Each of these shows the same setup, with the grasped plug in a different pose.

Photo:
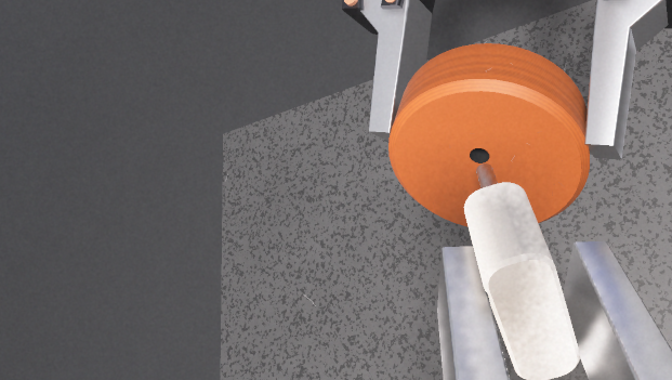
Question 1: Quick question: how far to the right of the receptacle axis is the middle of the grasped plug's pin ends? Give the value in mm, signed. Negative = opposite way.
1.6

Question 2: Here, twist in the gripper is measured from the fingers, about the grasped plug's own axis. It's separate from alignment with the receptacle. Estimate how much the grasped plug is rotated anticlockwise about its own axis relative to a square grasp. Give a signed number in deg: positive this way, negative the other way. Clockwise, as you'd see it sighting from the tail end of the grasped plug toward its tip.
19

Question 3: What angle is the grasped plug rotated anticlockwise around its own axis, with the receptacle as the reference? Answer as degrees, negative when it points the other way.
-3

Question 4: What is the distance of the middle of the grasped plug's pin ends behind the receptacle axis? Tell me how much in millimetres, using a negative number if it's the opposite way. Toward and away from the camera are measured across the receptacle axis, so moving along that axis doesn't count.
-5.6
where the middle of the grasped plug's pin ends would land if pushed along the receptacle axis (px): (496, 166)
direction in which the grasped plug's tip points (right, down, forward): [-0.06, -0.52, 0.85]

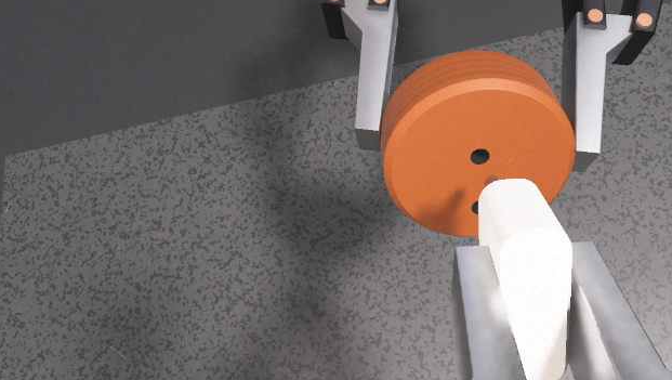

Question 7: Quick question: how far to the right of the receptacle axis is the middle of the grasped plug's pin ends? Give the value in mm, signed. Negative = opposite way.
0.7

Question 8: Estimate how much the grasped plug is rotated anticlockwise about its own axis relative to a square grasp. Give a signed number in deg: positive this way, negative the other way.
4

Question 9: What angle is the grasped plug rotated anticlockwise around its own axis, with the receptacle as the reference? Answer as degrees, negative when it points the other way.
-2

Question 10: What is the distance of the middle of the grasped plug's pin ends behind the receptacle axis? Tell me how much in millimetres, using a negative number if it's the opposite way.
-2.3
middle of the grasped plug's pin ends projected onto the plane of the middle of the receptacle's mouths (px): (480, 176)
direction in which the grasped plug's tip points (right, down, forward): [-0.05, -0.34, 0.94]

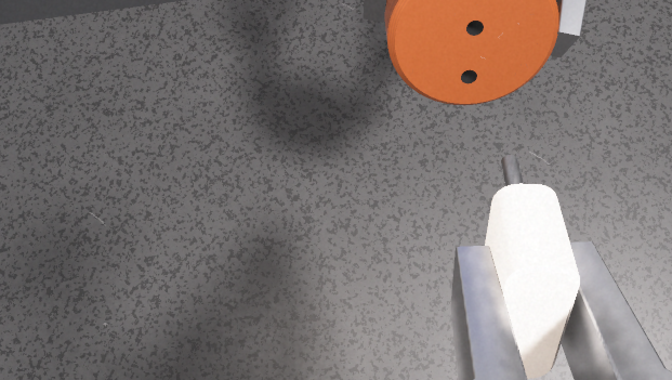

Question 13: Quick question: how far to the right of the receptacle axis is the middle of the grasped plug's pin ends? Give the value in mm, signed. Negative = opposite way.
-2.3

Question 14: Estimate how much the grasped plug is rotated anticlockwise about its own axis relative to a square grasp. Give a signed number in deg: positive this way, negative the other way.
0

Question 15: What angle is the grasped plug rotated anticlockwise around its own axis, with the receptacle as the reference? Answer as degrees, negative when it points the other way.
1

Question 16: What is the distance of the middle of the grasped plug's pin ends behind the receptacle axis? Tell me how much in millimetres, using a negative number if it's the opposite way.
5.1
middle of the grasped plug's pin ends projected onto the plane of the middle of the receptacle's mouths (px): (469, 67)
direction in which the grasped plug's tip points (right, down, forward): [0.01, -0.61, 0.79]

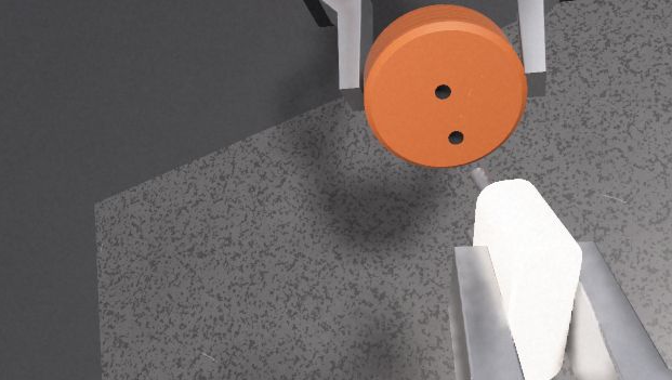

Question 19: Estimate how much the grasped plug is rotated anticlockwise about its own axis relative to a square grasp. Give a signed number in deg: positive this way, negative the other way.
0

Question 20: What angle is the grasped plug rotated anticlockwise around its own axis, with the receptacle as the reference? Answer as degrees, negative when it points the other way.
-17

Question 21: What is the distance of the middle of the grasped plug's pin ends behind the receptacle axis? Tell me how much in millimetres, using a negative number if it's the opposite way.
-2.3
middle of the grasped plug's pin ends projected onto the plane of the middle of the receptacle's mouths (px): (448, 109)
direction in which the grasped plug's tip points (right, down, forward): [-0.20, -0.44, 0.88]

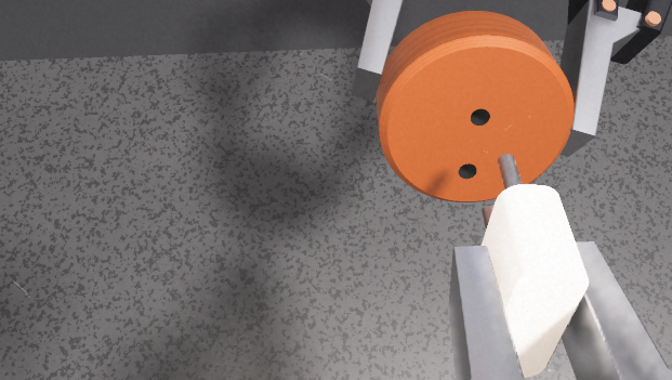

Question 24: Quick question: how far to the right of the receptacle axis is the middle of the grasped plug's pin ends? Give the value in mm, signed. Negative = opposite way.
2.7

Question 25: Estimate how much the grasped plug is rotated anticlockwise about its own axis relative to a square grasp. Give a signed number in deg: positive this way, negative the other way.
-6

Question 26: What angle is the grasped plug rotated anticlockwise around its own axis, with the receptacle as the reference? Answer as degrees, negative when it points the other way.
1
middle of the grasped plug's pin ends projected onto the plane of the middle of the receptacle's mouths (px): (483, 143)
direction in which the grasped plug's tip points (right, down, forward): [-0.04, -0.62, 0.78]

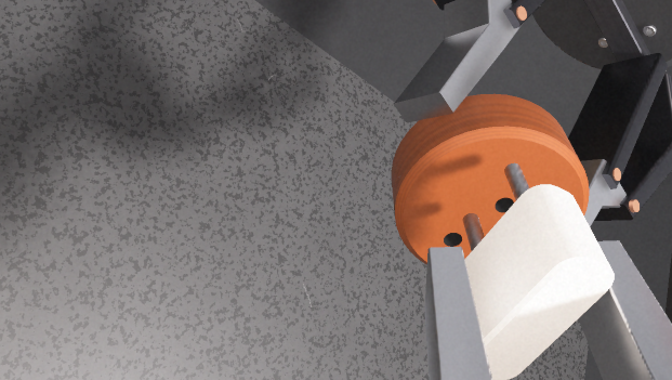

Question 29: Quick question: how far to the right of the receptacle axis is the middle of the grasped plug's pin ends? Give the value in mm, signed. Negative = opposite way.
5.5

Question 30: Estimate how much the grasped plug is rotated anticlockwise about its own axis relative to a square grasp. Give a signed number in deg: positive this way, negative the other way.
-31

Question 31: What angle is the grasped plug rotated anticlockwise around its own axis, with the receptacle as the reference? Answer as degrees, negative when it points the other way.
17

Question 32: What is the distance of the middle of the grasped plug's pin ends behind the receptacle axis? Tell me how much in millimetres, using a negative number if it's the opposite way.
-16.1
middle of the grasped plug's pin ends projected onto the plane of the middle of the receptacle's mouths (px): (485, 176)
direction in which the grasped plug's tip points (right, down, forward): [-0.09, -0.54, 0.84]
